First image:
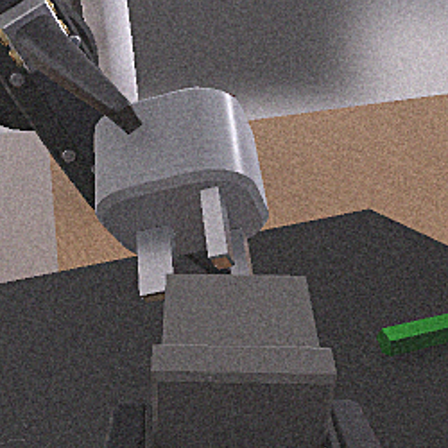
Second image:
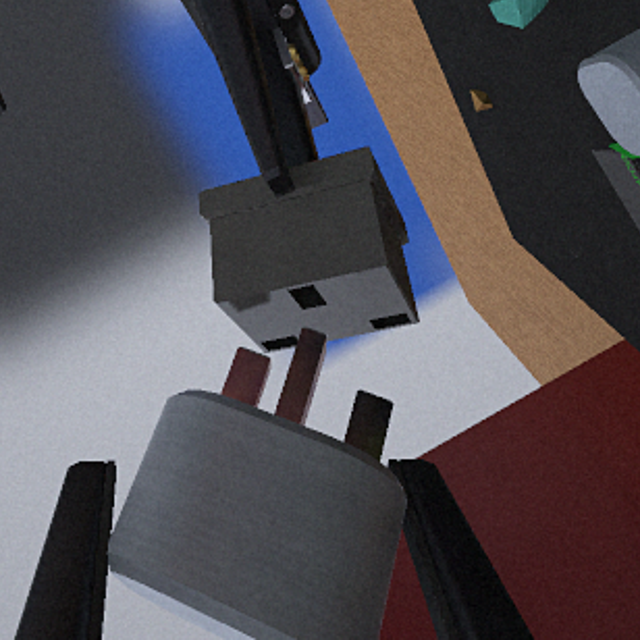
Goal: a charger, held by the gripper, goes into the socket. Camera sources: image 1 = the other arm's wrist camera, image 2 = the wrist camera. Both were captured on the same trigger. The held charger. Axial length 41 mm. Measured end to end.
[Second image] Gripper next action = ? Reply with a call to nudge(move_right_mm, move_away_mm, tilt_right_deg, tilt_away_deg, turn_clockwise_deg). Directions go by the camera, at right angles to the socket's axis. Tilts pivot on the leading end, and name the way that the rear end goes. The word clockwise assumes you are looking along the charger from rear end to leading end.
nudge(2.0, 7.8, 24, 1, -18)
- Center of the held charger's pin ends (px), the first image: [192, 290]
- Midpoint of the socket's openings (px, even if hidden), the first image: [232, 331]
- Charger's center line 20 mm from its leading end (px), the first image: [183, 207]
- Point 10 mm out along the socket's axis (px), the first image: [229, 293]
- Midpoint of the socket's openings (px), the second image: [320, 313]
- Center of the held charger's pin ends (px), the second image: [314, 355]
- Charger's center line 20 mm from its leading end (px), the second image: [277, 477]
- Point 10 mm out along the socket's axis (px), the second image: [327, 367]
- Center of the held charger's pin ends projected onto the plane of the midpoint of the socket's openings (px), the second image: [306, 296]
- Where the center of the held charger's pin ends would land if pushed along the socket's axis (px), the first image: [192, 330]
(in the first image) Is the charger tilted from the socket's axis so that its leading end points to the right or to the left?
Right
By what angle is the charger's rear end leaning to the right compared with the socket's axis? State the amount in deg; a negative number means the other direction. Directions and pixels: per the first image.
-5
